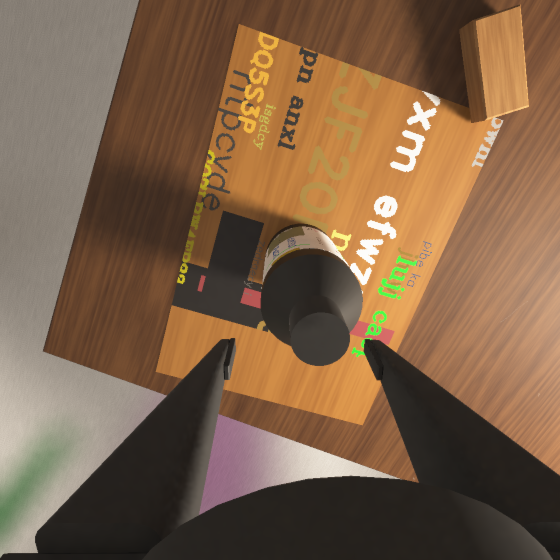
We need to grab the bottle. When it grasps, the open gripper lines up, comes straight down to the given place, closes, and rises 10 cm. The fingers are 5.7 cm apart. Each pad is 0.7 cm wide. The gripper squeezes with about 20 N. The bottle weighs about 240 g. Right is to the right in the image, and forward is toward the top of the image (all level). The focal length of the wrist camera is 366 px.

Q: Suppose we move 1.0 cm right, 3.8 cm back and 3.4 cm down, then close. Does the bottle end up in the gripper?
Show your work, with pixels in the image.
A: Open fingertips: (261, 376) and (362, 377)
Their height above the table: 12.4 cm
Way in: clear.
Between the pads: nothing. They close 1.8 cm to the side of it.
Answer: No.

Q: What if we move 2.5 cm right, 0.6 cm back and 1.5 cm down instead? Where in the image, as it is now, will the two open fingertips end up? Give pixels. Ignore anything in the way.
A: (291, 340) and (407, 341)

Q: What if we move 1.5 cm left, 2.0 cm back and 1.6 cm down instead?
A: (211, 365) and (325, 365)

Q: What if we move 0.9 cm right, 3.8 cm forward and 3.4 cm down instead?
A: (258, 243) and (372, 244)

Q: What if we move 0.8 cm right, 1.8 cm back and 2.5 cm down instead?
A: (257, 352) and (365, 352)

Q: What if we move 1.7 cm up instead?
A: (231, 364) and (373, 365)

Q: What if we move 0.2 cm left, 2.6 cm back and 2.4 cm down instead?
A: (239, 365) and (347, 366)

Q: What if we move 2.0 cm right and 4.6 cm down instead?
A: (280, 305) and (381, 306)

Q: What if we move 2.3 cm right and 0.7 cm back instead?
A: (286, 357) and (412, 357)
